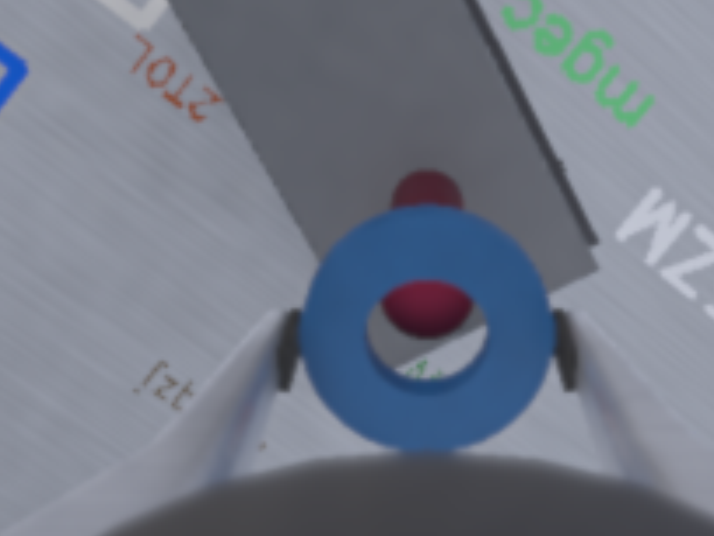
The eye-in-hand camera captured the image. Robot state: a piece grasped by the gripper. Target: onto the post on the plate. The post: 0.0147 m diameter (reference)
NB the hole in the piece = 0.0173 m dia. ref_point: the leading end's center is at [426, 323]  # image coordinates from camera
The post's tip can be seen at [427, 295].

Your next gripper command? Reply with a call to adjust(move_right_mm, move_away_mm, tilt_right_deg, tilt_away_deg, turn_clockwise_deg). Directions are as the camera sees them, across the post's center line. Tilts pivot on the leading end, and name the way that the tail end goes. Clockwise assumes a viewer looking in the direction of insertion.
adjust(0.0, -0.6, 0, 0, 0)
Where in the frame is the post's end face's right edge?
[474, 295]
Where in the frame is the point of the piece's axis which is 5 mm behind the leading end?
[426, 336]
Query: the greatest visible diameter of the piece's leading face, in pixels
245
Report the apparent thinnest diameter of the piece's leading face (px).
229
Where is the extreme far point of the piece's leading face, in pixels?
[426, 435]
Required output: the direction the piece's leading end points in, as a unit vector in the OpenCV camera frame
[0.00, -0.25, 0.97]
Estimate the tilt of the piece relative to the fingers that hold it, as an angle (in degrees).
0
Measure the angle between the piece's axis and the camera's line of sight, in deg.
22
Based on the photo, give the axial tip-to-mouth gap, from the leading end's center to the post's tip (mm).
9.8
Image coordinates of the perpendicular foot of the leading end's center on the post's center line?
[427, 319]
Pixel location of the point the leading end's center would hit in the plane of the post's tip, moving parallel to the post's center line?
[426, 299]
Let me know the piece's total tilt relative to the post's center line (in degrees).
0
